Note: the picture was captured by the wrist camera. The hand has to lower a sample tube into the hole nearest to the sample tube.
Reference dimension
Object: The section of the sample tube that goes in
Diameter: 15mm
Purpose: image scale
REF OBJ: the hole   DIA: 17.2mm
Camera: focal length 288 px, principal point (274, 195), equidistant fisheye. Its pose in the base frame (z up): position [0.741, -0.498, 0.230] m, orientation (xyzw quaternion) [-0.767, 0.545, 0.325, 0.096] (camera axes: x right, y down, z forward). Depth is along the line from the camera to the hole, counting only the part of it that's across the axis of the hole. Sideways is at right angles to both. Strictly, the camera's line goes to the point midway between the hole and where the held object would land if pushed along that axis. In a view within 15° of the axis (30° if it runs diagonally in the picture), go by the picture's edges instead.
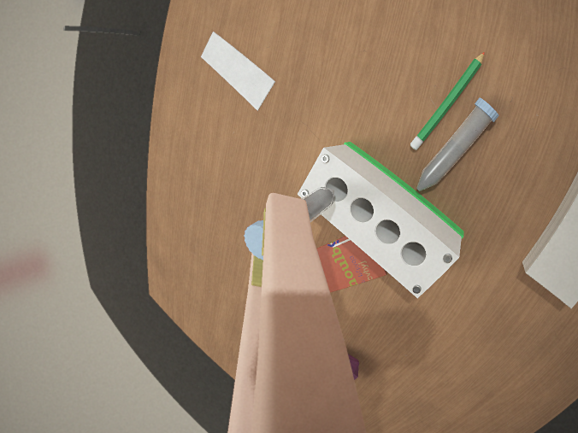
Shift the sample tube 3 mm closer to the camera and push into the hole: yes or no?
No. Tilt the sample tube's tail end 5.8° up in the image, pivoting on its tip. Then make that move, and guide it straight in.
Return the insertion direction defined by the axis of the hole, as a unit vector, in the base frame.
[0.00, 0.00, -1.00]
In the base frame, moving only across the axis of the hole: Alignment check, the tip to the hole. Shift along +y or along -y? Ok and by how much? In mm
2 mm -y
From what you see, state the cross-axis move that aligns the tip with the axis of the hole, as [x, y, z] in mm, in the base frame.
[2.3, -2.3, 0.0]
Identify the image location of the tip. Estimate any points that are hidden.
(332, 191)
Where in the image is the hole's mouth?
(335, 189)
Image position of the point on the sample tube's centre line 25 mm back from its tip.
(315, 203)
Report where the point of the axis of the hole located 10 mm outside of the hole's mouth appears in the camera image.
(329, 192)
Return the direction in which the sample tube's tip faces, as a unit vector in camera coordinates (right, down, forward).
[0.58, -0.31, 0.76]
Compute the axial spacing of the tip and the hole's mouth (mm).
0
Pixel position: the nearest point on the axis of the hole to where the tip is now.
(335, 189)
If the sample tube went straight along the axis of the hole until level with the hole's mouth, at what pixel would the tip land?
(332, 191)
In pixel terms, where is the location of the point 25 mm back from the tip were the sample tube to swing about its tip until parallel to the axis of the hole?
(314, 199)
